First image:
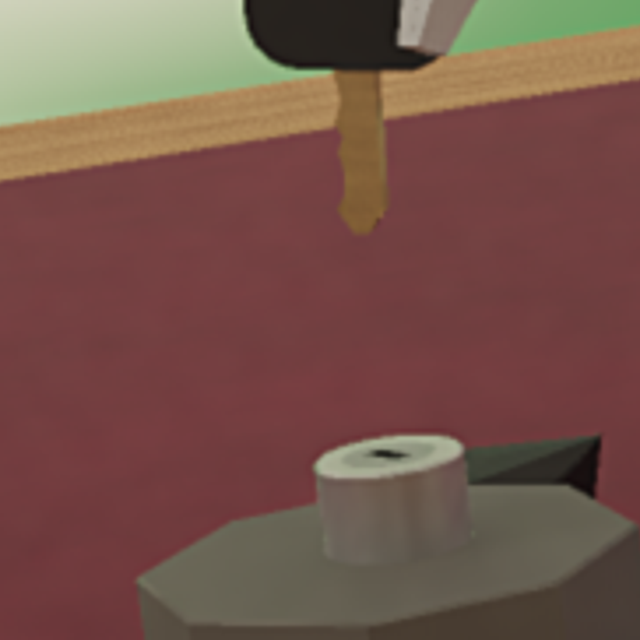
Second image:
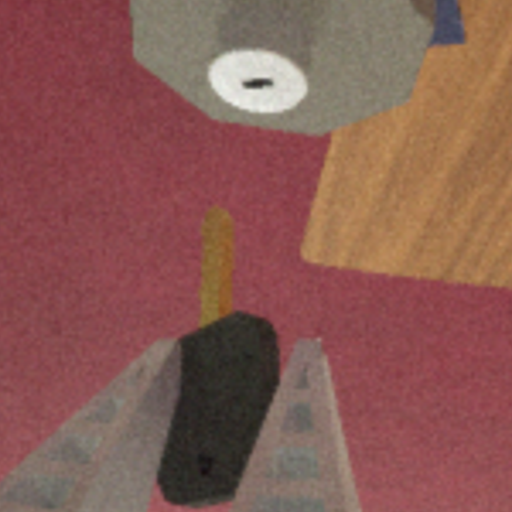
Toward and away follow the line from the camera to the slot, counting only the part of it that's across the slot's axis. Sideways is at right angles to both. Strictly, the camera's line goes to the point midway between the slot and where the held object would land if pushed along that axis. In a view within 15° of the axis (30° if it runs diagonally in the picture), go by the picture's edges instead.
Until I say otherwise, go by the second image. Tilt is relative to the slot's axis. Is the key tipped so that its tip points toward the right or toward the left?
Its tip points toward the left.

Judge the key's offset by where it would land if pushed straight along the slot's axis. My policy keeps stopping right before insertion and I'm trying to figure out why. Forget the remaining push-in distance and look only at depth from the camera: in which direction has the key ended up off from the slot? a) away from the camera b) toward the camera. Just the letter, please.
b

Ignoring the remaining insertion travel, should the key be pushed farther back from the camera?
Yes.

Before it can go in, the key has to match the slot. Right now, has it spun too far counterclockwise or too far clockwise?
counterclockwise

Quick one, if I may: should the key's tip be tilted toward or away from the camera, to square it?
Toward

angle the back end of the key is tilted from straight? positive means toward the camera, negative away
+3°

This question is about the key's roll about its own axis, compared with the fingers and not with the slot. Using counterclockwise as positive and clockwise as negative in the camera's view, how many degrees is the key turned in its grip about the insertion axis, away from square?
+31°

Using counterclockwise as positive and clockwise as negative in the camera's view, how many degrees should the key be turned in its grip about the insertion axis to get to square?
-31°

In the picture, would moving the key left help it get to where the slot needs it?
No
